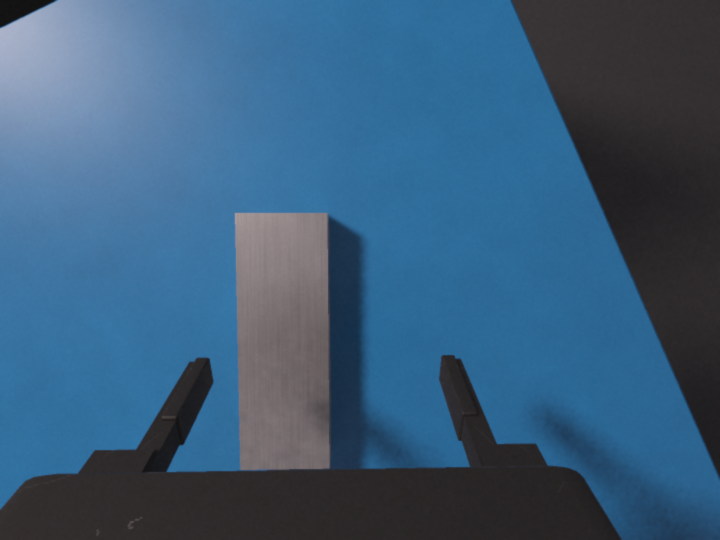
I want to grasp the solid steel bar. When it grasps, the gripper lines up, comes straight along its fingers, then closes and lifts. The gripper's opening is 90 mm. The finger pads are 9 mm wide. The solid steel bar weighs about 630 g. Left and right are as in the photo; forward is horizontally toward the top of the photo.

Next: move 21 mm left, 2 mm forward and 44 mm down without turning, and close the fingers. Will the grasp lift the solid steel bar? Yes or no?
Yes

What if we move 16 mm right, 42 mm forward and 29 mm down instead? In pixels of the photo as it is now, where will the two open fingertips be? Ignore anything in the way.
(268, 260) and (462, 259)

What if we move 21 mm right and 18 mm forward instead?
(265, 324) and (493, 322)

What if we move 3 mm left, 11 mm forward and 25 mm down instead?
(224, 329) and (421, 327)
